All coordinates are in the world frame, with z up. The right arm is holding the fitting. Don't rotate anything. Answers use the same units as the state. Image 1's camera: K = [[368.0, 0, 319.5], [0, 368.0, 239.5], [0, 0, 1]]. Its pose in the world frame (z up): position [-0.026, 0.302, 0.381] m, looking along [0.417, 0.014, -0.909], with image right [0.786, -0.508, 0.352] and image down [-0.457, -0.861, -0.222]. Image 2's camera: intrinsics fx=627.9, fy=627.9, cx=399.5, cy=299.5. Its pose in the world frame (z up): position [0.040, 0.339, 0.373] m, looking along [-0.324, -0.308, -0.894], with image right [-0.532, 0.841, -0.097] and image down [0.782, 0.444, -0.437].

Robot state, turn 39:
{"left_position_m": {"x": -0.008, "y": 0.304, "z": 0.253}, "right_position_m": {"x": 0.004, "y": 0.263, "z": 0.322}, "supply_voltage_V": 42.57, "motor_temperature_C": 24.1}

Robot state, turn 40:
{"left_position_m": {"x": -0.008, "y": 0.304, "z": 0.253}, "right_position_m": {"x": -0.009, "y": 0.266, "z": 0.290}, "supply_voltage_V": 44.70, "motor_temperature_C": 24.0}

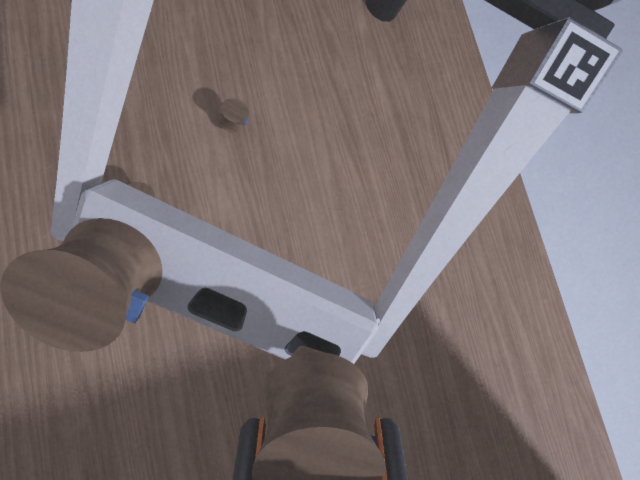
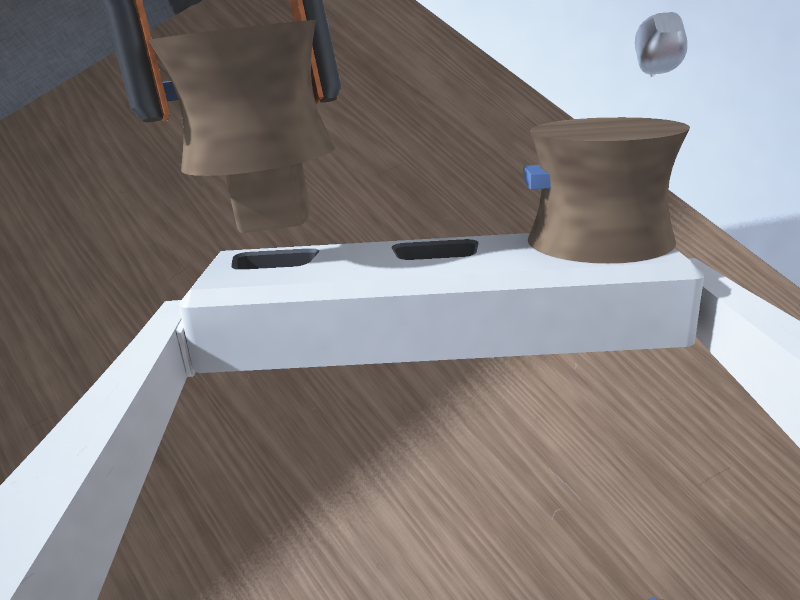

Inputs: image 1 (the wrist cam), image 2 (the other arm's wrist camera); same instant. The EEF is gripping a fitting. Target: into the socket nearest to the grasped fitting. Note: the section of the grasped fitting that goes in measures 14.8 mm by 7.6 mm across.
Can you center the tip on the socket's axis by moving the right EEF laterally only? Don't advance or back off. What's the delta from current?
{"x": -0.001, "y": -0.002, "z": -0.002}
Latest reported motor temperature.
24.0 C
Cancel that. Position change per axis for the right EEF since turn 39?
{"x": -0.013, "y": 0.003, "z": -0.032}
